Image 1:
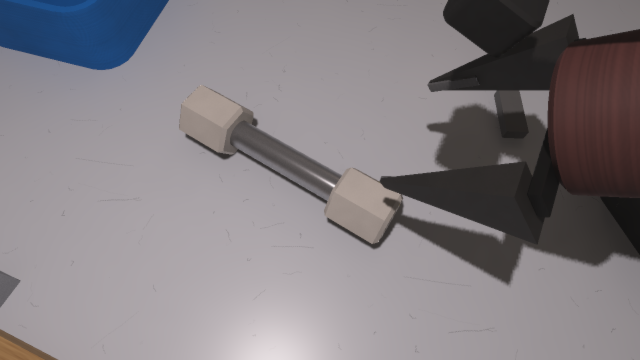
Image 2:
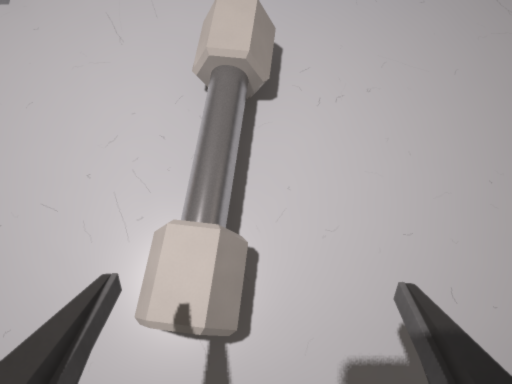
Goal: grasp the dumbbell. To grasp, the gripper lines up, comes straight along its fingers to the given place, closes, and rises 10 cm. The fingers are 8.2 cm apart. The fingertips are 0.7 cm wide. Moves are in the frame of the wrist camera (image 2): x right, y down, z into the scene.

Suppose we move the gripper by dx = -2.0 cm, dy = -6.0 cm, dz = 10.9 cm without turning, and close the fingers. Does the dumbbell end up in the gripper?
Yes.

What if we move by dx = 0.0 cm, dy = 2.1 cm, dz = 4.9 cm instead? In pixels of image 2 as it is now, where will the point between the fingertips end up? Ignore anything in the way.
(256, 301)

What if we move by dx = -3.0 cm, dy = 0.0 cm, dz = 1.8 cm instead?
(173, 271)

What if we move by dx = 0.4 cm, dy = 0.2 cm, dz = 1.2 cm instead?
(269, 281)

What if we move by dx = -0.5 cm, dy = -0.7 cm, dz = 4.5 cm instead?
(244, 241)

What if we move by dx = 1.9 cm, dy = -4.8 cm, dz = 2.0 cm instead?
(310, 137)
